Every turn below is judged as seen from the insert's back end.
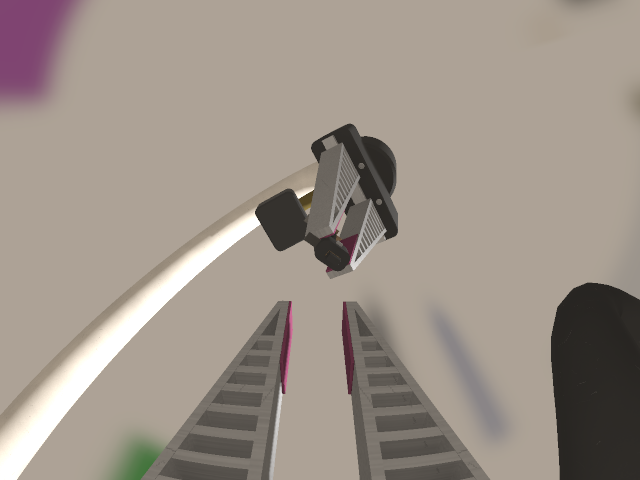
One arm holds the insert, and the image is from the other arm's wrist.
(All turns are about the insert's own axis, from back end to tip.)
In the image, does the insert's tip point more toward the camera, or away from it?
Toward
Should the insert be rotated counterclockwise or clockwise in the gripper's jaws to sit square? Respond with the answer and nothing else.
Counterclockwise
